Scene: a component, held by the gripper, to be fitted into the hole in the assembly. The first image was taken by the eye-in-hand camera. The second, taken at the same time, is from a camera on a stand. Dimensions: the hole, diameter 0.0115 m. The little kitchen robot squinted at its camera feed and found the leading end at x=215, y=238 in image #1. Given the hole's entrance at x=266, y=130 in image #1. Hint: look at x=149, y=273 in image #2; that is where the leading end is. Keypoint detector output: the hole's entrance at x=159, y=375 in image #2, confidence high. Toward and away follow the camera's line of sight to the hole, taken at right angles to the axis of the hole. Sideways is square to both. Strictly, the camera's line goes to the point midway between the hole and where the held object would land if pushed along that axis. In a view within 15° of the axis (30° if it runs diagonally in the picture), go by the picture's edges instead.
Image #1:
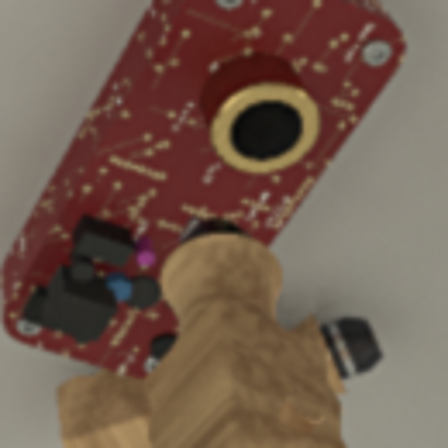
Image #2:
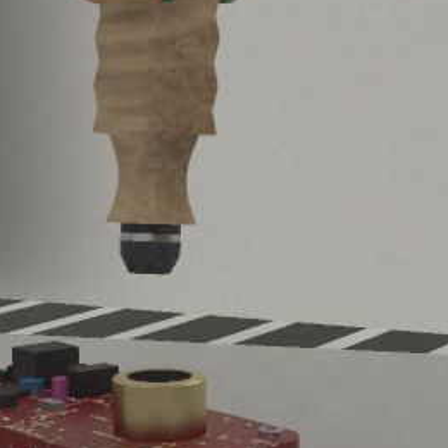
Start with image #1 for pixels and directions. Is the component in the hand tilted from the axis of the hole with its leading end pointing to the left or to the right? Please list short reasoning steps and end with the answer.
Leading end at x=215, y=238
30 mm back along its center line: x=239, y=398
If it were straight, that would be at x=265, y=399
The difference has a component of 24.5 px to the left
At about 8.4 px/mm, that's 24.5 / 8.4 = 2.9 mm
Its rear end leans asin(2.9 / 30) = 6° that way, so its leading end points to the right
Final answer: Right
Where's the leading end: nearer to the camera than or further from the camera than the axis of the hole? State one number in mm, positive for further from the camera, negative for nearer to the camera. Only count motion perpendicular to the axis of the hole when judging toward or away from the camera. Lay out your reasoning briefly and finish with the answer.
Image #1: leading end at x=215, y=238, hole at x=266, y=130
Image #2: leading end at x=149, y=273, hole at x=159, y=375
Let g be the gap along the axis, d the offset away from image #1's camera, and s the offset to the right in image #1
s ≈ -12.4 mm
In image #1 it looks 11.6 mm out along the axis: 0.6 g + 0.8 d + 0.05 s = 11.6
In image #2 it looks 18.5 mm out along the axis: 0.98 g + 0.02 d - 0.2 s = 18.5
Solving: g = 16.3 mm, d = 3.1 mm
Final answer: 3.1
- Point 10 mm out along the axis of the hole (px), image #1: x=282, y=169
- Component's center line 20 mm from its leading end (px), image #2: x=152, y=161
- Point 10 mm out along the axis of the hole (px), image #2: x=158, y=319
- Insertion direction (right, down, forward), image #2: [0.02, 0.99, 0.17]
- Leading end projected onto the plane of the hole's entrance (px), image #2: x=150, y=362
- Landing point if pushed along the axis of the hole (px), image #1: x=194, y=170
